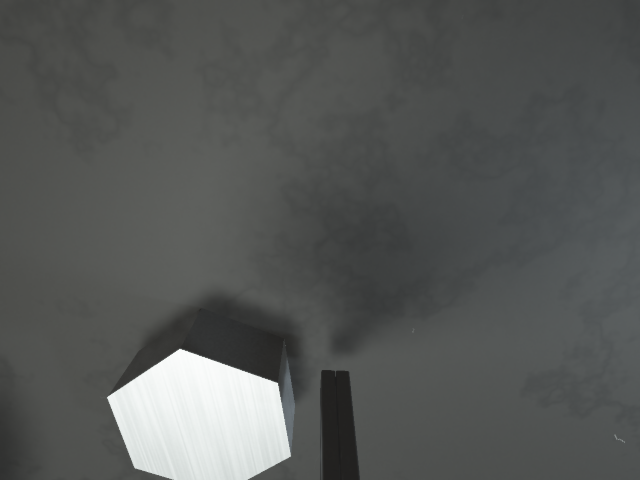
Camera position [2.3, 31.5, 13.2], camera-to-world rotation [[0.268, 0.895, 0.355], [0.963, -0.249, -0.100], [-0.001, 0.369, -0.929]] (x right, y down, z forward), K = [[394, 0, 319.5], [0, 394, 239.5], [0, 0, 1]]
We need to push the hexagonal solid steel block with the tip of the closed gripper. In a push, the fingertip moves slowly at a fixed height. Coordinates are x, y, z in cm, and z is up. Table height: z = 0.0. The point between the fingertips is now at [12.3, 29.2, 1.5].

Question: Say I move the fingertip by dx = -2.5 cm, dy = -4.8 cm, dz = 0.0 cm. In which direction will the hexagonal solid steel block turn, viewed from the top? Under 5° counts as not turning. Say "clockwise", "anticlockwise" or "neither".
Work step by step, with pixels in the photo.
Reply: The push goes from [334, 379] to [189, 354].
In the photo, it goes mostly left.
The center of mass is at [211, 401]. Projected to the push's height, it's at [210, 405].
The push's line passes above the center of mass.
Pushing left, above the center of mass, turns it counterclockwise.
Answer: anticlockwise
